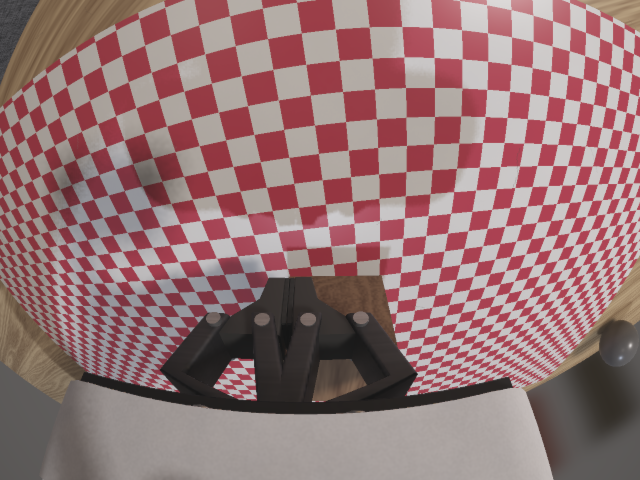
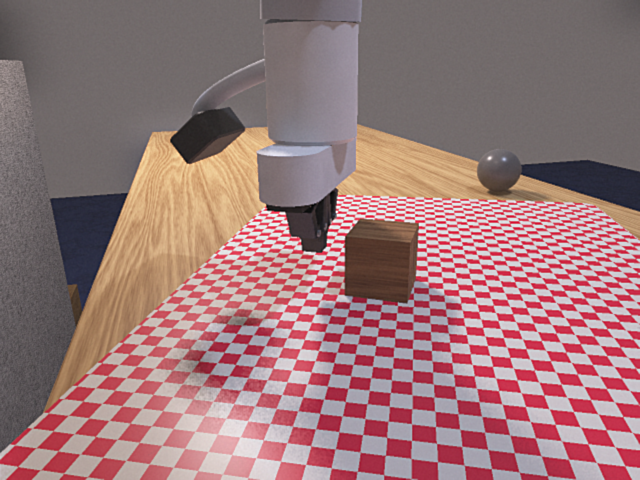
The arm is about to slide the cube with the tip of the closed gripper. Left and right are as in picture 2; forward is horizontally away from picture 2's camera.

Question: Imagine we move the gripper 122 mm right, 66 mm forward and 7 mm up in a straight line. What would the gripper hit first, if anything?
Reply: The cube
